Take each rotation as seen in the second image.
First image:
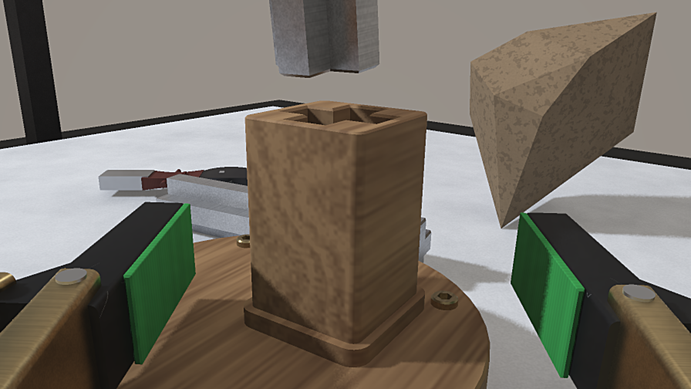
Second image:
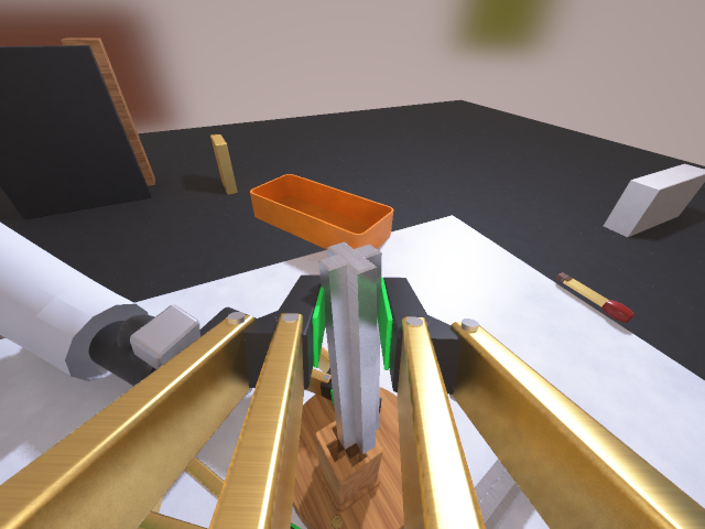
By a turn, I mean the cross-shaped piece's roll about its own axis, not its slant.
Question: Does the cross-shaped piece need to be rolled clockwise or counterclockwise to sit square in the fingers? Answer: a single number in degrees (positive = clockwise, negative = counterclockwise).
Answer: 32
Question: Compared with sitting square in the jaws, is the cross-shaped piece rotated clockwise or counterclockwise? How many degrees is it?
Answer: Counterclockwise, 32°
